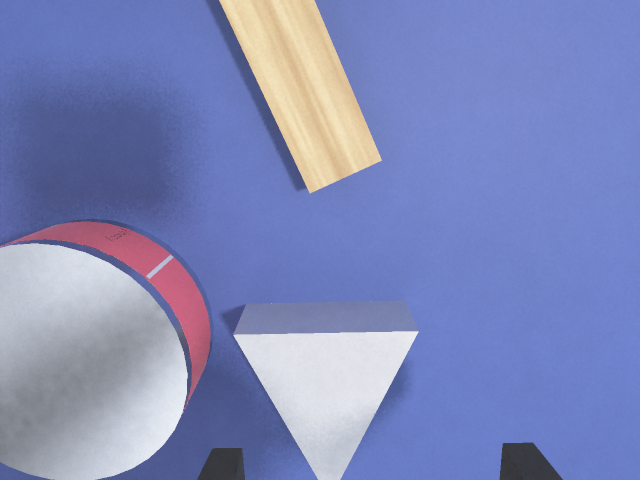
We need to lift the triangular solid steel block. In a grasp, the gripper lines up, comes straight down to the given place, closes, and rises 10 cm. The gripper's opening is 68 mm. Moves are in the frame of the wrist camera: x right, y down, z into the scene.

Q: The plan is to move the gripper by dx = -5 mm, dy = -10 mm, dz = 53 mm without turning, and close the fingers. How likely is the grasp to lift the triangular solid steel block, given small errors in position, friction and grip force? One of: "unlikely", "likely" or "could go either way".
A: could go either way

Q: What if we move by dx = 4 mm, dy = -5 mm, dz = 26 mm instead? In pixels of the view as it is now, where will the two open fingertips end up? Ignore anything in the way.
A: (269, 414) and (479, 410)

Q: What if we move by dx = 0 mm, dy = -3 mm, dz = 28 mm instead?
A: (258, 420) and (466, 416)

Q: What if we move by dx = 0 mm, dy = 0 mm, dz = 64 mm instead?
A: (270, 391) and (437, 387)

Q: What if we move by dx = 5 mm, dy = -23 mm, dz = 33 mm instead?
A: (275, 353) and (476, 349)

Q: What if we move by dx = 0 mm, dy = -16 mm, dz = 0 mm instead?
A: (244, 410) and (500, 405)
